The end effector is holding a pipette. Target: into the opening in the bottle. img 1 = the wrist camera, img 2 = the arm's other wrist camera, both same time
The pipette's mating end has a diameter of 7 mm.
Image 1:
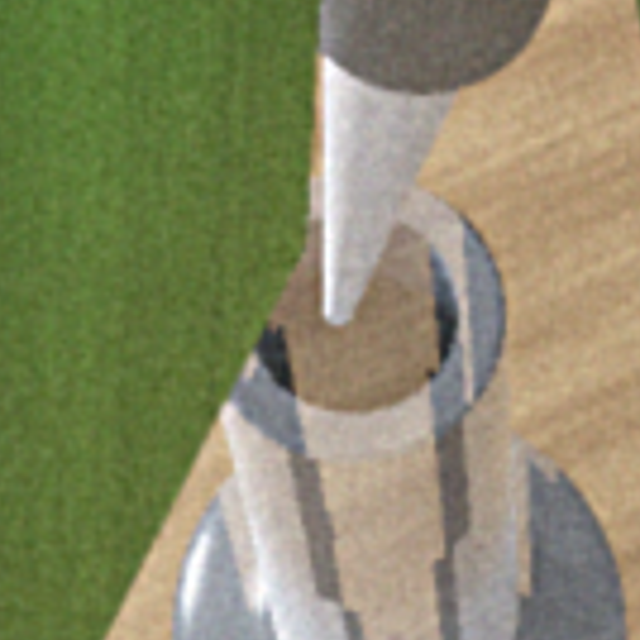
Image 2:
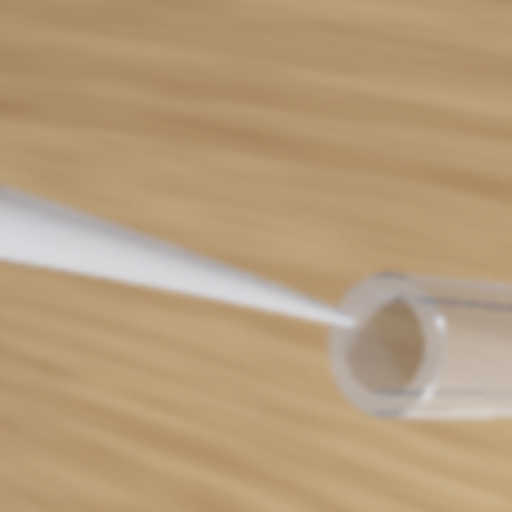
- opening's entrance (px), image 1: (353, 310)
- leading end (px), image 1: (338, 312)
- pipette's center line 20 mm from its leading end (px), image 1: (361, 210)
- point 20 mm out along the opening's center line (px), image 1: (332, 163)
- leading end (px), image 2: (350, 320)
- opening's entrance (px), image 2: (383, 345)
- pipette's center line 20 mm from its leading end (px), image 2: (224, 282)
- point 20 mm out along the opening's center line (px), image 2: (265, 342)
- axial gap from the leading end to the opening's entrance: 8.8 mm
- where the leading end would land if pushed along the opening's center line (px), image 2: (400, 322)
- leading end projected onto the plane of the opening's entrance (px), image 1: (348, 372)
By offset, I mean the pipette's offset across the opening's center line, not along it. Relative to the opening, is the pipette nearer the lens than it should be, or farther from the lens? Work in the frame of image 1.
Nearer
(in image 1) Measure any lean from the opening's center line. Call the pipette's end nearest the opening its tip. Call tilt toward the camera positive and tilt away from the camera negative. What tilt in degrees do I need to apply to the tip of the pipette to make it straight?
+9°
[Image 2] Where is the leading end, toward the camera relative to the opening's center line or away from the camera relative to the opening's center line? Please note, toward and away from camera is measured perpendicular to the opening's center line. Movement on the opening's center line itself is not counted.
toward
